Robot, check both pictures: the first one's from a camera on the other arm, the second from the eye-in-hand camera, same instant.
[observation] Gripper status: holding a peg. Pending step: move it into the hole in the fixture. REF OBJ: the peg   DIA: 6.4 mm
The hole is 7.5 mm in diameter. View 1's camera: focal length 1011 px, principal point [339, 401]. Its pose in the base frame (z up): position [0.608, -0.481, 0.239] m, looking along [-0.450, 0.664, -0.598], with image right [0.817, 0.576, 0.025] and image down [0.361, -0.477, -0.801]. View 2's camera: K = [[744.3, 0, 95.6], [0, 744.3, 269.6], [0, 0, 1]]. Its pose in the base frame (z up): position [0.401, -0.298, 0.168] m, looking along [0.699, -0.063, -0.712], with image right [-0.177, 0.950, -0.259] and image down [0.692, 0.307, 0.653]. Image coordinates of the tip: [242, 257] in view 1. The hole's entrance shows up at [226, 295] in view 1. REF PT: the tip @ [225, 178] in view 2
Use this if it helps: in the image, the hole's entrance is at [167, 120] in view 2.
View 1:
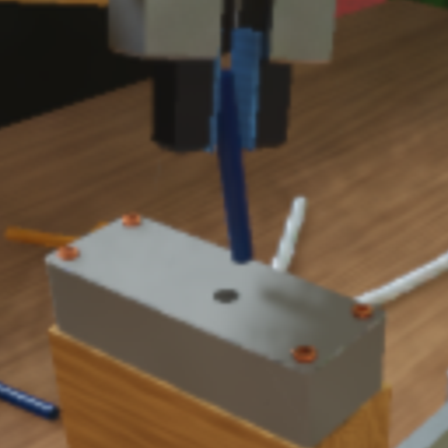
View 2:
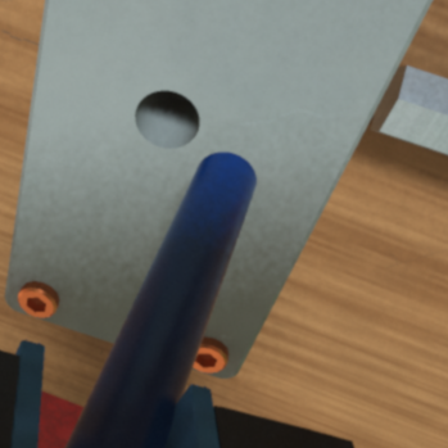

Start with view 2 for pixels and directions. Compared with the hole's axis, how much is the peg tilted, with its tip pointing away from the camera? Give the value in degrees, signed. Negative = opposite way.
1
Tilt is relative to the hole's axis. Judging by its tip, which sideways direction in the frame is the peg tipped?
Right
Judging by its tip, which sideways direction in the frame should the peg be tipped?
Left
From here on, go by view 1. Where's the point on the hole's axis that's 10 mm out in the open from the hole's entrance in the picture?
[224, 263]
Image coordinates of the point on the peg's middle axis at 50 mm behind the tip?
[221, 81]
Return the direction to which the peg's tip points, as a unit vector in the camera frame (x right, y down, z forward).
[0.04, 0.76, 0.65]
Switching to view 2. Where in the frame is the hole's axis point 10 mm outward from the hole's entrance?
[148, 169]
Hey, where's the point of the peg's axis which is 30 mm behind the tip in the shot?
[141, 384]
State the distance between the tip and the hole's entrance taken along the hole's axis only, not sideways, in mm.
8 mm
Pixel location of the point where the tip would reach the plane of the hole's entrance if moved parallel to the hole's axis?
[235, 138]
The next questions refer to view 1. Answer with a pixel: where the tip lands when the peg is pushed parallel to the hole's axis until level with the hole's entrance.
[243, 283]
